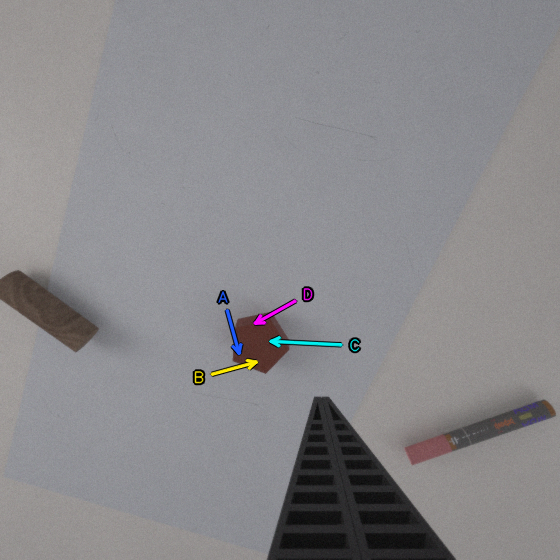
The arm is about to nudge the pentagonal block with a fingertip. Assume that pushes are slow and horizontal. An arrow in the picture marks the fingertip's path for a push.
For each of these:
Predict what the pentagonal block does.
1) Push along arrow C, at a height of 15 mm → It slides along with almost no turn.
